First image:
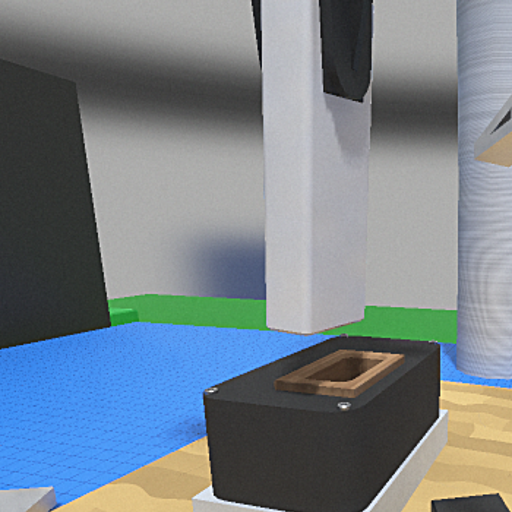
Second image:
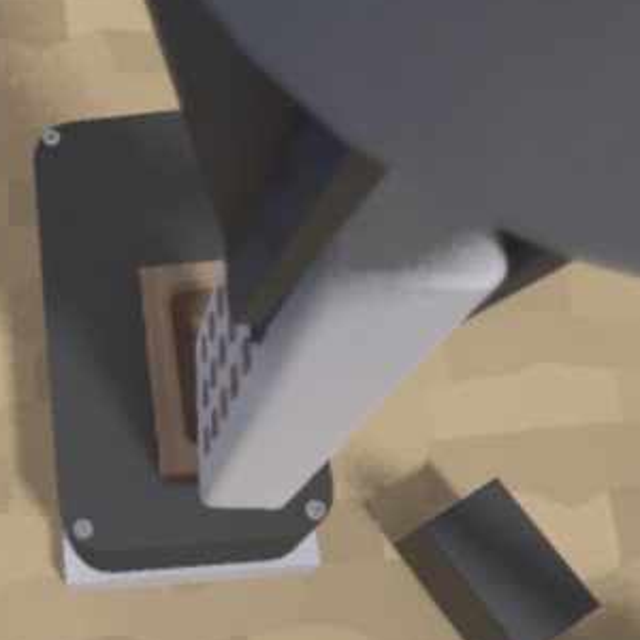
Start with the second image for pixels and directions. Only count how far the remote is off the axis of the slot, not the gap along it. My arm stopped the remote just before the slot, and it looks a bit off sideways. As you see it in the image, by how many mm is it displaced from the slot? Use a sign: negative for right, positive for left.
-8.3 mm
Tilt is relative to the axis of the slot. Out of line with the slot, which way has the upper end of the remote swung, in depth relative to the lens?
Away from the lens
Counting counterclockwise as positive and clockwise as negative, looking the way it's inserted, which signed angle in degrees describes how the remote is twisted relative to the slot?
-6°
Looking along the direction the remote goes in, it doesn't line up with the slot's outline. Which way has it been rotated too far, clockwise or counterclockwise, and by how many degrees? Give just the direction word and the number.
clockwise 6
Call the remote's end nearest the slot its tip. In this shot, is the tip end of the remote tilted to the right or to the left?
It's tilted to the left.
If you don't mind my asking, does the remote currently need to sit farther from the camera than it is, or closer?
farther
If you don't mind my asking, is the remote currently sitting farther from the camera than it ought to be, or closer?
closer
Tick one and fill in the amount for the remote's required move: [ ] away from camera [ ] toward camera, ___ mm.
Away from camera, 19.5 mm
